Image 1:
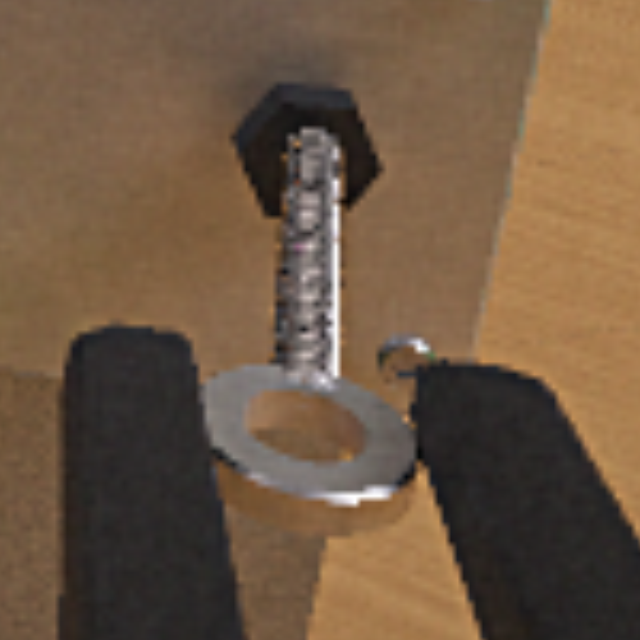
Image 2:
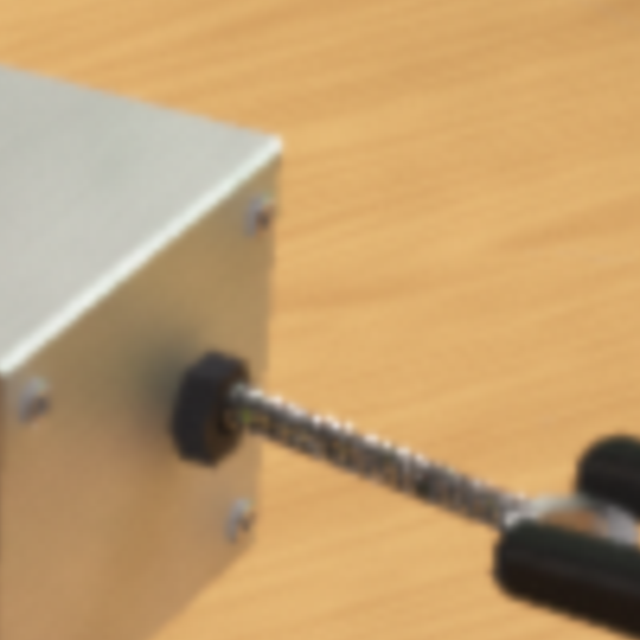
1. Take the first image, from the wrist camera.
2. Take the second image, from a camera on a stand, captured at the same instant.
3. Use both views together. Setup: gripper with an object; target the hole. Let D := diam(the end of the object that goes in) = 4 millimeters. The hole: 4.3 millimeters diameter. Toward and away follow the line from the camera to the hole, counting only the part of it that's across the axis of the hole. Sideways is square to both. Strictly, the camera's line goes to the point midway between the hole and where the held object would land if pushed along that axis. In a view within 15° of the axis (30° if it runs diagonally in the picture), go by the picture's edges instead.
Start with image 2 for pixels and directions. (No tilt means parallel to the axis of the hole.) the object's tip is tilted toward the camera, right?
no
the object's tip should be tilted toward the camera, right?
yes
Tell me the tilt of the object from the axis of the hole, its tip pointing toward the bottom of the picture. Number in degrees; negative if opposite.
-5
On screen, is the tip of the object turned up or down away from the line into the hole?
up
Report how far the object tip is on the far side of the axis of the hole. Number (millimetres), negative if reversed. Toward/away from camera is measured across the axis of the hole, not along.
-0.5
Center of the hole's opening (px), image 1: (310,163)
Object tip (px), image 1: (314,153)
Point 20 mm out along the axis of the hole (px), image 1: (360,306)
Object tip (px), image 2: (234,405)
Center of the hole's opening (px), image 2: (229,414)
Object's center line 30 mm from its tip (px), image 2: (501,510)
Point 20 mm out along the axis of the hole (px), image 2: (424,469)
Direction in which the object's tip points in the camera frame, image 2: [-0.78, -0.38, 0.50]
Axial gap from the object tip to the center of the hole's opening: 0.4 mm
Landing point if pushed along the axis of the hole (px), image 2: (230,404)
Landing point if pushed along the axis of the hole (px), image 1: (313,150)
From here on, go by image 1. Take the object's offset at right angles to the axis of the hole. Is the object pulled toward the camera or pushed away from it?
pulled
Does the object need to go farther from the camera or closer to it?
Farther from the camera, by 0.9 mm.
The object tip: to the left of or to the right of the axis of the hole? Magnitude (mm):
Right, 0.5 mm
